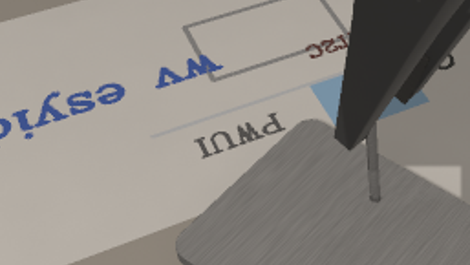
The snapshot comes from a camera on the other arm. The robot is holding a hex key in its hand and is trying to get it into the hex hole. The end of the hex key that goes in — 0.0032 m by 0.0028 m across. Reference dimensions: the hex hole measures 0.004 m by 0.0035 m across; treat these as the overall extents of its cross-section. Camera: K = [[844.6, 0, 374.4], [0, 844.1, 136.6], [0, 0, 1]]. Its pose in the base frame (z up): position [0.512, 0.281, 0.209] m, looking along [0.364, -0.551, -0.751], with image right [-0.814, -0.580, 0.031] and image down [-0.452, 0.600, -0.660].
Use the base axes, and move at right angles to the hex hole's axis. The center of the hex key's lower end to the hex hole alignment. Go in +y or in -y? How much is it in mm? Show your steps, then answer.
Move right ≈ 0.1 mm, along [-0.84, -0.55, 0.00]
Move away from the camera ≈ 0.1 mm, along [0.55, -0.84, 0.00]
y: 0.1 × -0.55 + 0.1 × -0.84 = -0.1 mm
Answer: -y, 0.1 mm

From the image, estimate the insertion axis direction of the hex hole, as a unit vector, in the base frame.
[0.00, 0.00, -1.00]

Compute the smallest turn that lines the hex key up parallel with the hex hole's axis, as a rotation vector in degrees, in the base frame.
[6, 0, 0]

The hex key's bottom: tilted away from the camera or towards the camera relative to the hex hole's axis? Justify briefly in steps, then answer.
If it were straight, the hex key would be seen about 37° from end-on
It's seen about 33° from end-on
Its back end leans 37 - 33 = 4° towards the camera, so its bottom points away from the camera
Answer: Away

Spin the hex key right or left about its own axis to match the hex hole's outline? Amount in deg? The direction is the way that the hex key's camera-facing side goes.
Unclear from this view: probably between 18 deg left and 32 deg right. A closer look or another angle would help.

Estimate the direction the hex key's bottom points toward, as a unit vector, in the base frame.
[-0.01, -0.11, -0.99]

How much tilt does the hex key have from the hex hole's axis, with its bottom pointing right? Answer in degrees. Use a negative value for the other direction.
4

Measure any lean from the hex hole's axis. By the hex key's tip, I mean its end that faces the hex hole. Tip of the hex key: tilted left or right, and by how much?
Right by 4°
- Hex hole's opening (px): (375, 197)
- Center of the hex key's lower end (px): (375, 194)
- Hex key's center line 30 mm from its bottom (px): (371, 135)
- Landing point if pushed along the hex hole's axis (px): (375, 198)
